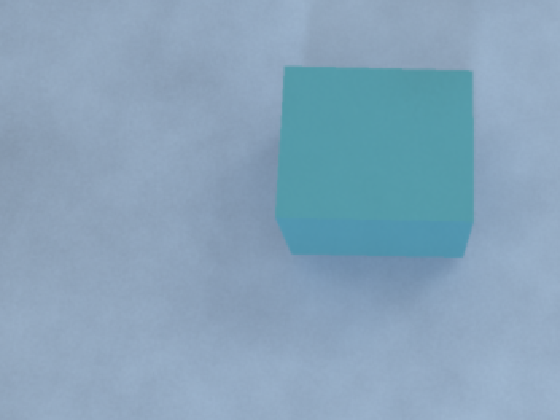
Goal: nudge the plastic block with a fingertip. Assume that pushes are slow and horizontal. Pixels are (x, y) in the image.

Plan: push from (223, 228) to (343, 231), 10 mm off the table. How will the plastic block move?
It slides, and turns counterclockwise by about 30° (seen from above).
